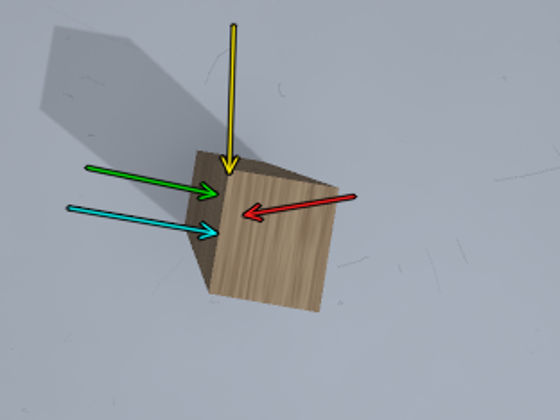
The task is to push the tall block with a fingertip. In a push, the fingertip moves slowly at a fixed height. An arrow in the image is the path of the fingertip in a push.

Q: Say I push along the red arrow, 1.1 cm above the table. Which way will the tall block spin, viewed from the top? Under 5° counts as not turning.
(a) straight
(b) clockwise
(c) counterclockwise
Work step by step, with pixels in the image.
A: The push goes from (354, 196) to (245, 214).
In the image, it goes mostly left.
The center of mass is at (243, 211). Projected to the push's height, it's at (228, 197).
The push's line passes below the center of mass.
Pushing left, below the center of mass, turns it clockwise.
Answer: b
